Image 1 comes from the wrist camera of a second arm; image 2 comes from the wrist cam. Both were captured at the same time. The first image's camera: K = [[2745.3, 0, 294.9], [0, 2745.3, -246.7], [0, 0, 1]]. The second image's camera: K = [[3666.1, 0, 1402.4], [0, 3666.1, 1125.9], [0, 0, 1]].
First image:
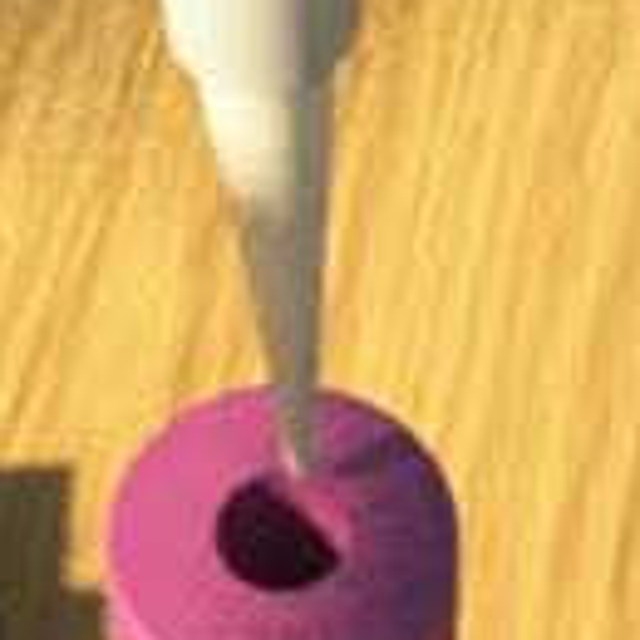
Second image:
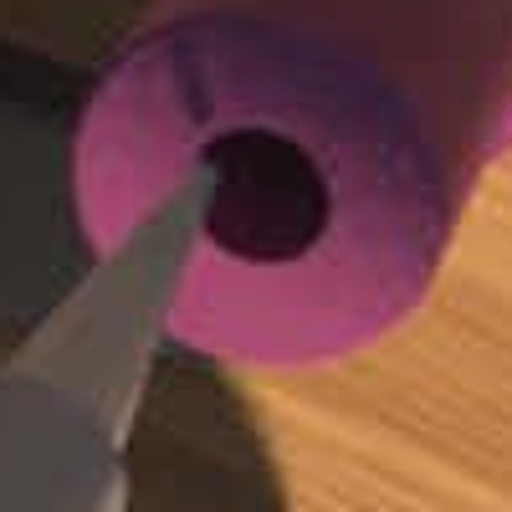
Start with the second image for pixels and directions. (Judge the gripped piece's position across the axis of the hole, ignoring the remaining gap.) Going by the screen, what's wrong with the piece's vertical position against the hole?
It's high
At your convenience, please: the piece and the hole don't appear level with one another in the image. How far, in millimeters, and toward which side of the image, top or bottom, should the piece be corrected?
Toward the bottom, 1.8 mm
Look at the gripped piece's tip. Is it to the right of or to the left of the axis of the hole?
Left
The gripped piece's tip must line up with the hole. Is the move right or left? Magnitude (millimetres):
Right, 1.9 mm
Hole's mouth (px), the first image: (281, 531)
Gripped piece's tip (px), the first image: (300, 469)
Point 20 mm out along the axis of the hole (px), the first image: (267, 291)
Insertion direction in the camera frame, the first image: [0.03, 0.73, 0.69]
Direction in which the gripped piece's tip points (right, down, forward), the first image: [0.04, 0.72, 0.69]
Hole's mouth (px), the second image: (258, 196)
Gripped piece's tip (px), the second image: (204, 173)
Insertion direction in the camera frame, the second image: [-0.06, -0.55, 0.84]
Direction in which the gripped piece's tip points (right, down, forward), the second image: [-0.06, -0.56, 0.83]
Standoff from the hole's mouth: 1.8 mm
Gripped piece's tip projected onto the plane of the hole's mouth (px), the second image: (212, 161)
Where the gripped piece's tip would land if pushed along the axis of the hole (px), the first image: (301, 488)
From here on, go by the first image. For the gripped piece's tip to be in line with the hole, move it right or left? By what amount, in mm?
Left, 1.1 mm
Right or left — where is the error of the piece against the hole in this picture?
Right
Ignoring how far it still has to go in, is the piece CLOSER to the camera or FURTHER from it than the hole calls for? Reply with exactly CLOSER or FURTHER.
FURTHER
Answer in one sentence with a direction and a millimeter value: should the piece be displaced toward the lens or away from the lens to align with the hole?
It should be displaced 2.3 mm toward the lens.
